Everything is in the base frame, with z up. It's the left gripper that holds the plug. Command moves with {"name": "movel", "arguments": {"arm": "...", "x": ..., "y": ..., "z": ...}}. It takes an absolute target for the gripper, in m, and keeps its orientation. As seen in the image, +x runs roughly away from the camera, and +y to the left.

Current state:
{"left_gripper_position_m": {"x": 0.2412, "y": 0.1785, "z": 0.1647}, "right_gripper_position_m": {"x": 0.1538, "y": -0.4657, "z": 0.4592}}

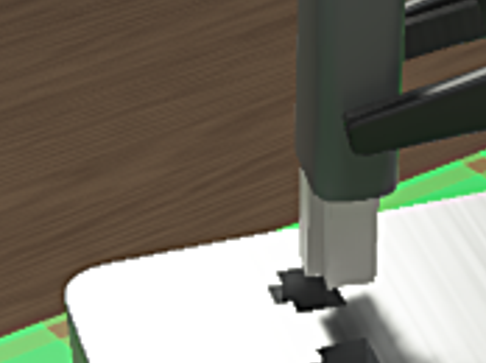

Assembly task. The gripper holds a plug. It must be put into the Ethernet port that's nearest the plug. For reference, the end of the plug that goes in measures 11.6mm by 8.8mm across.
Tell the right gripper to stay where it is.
{"name": "movel", "arguments": {"arm": "right", "x": 0.1538, "y": -0.4657, "z": 0.4592}}
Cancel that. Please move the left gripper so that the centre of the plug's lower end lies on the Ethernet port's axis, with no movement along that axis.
{"name": "movel", "arguments": {"arm": "left", "x": 0.2427, "y": 0.1831, "z": 0.1647}}
